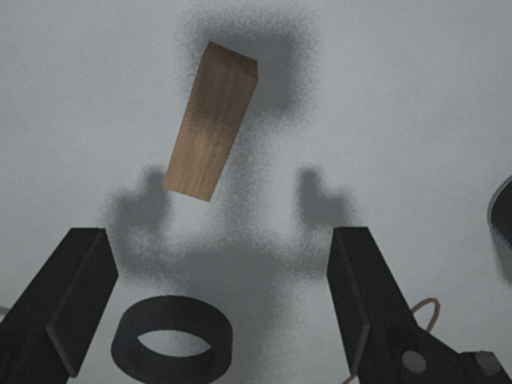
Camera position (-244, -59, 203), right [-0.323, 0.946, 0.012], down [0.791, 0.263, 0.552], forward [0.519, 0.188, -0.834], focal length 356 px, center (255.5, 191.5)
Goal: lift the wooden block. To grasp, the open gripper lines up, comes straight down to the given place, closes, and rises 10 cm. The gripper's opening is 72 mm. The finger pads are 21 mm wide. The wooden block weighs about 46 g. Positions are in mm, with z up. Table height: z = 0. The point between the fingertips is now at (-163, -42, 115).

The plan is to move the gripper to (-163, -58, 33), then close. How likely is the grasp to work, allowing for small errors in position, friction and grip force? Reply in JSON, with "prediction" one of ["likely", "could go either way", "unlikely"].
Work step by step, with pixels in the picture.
Open fingertips: (134, 133) and (273, 133)
Their height above the table: 33 mm
Way in: clear.
The fingers overlap it by 5 mm from their tips.
Width at the pads: 36 mm
Once gripped, the pads press on it head-on.
Weight: about 46 g
Center of mass: (209, 124), 1 mm horizontally from the middle of where it's gripped
The pads can hold that.
Answer: {"prediction": "likely"}
